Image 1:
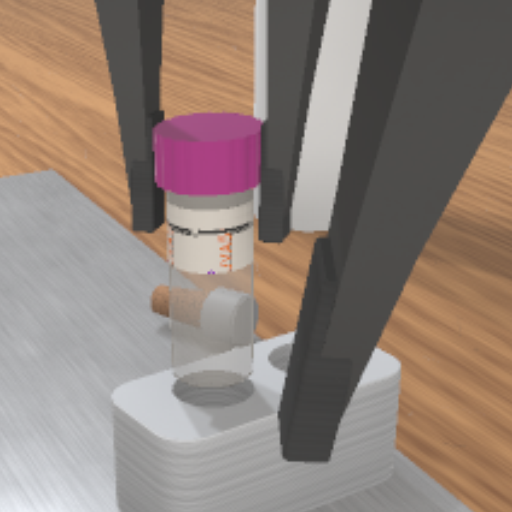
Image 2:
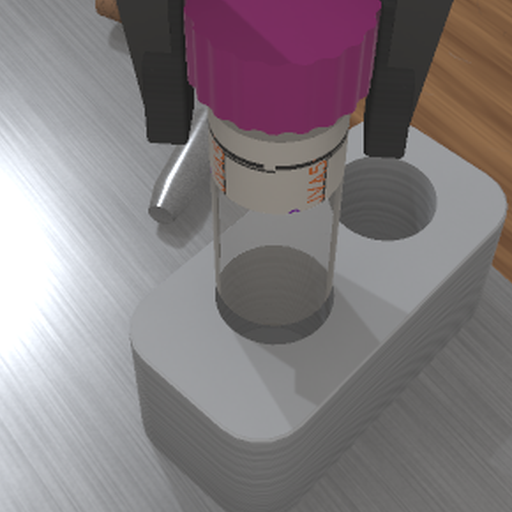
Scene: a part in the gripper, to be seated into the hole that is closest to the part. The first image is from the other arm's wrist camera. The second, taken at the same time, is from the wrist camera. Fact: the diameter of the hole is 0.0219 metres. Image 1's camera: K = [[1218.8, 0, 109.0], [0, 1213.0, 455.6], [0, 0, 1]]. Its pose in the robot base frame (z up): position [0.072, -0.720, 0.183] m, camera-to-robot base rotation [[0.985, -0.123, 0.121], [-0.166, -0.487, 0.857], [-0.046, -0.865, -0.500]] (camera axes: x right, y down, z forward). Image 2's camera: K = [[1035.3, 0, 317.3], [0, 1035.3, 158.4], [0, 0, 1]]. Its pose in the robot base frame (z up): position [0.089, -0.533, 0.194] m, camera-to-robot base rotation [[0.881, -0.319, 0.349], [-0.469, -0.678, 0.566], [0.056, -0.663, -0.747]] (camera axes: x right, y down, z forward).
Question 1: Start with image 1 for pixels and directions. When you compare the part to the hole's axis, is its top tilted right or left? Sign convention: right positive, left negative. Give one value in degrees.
-1
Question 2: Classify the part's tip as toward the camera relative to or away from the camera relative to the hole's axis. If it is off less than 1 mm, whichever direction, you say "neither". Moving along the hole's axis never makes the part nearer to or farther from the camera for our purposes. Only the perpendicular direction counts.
neither
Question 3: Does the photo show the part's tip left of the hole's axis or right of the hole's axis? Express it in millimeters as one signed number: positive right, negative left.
0
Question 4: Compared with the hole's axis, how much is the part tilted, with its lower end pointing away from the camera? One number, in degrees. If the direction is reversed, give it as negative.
0
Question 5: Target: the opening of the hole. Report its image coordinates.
[213, 388]
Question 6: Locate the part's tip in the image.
[212, 372]
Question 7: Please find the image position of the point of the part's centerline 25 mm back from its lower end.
[211, 284]
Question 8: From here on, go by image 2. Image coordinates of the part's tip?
[274, 278]
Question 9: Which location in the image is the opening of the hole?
[274, 293]
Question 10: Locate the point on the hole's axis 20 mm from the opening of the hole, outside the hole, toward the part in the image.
[277, 226]
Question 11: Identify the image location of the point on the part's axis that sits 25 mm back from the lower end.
[276, 189]
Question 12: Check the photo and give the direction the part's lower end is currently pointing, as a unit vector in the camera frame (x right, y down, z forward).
[-0.05, 0.66, 0.75]
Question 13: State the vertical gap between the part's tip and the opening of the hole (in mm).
5
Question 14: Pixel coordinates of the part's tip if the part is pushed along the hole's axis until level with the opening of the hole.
[273, 293]
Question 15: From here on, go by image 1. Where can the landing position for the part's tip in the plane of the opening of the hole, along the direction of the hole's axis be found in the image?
[212, 388]
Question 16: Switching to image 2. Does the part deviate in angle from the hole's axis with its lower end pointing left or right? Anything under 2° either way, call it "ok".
ok
